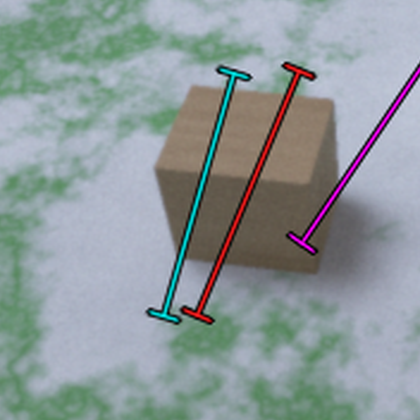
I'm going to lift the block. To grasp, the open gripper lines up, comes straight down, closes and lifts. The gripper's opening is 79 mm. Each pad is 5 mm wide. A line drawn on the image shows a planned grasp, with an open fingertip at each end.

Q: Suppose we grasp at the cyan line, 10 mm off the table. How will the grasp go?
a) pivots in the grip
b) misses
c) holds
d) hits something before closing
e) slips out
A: c
